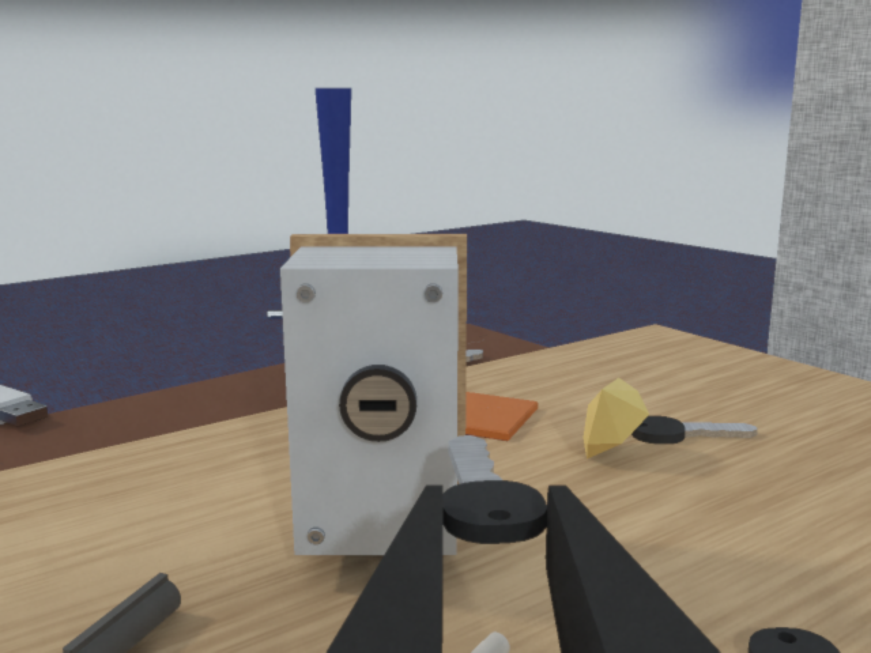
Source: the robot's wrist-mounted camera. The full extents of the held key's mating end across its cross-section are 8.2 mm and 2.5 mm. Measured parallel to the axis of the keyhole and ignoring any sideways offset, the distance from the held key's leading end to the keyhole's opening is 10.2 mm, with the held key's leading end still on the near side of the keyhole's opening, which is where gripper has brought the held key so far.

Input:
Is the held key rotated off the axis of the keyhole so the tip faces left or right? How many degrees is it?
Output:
left, 7°

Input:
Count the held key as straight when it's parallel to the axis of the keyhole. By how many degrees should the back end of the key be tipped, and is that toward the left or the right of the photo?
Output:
7°, toward the left.
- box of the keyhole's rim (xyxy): [358, 399, 396, 411]
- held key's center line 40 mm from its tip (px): (499, 523)

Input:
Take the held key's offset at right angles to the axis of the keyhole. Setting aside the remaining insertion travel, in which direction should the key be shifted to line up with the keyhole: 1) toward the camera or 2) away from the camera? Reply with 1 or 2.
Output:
1

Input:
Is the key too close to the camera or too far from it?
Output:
Too far
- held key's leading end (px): (465, 441)
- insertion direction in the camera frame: [0.00, -0.26, 0.97]

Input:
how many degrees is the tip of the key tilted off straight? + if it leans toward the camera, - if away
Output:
-2°

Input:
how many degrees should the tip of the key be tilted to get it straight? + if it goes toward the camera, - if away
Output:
+2°
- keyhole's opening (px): (377, 405)
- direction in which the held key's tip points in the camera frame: [-0.13, -0.23, 0.97]
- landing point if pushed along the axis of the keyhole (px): (464, 423)
